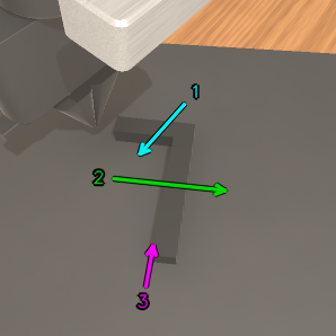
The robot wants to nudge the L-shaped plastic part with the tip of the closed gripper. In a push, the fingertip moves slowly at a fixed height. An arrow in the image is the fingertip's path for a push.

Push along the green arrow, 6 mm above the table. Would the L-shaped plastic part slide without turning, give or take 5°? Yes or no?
No
